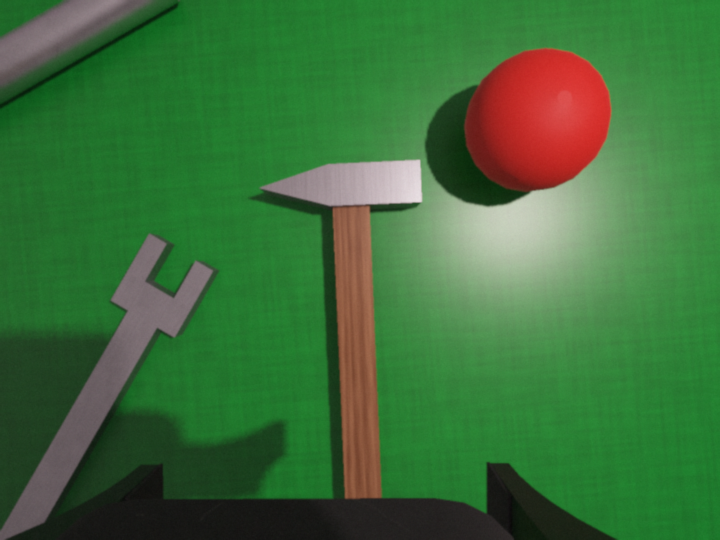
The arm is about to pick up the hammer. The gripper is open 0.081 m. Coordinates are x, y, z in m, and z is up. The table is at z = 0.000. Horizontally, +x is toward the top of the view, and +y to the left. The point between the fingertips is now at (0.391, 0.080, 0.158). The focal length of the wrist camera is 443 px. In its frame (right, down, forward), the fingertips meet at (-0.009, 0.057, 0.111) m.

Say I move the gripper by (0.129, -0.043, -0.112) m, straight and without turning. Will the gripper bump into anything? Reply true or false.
true

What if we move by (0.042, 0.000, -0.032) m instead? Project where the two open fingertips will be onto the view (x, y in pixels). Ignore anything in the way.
(207, 314) and (459, 312)

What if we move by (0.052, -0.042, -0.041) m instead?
(339, 283) and (577, 281)

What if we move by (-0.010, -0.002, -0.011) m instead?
(190, 510) and (483, 509)

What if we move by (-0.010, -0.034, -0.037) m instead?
(314, 470) and (557, 469)

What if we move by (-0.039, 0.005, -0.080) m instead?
(234, 490) and (421, 489)
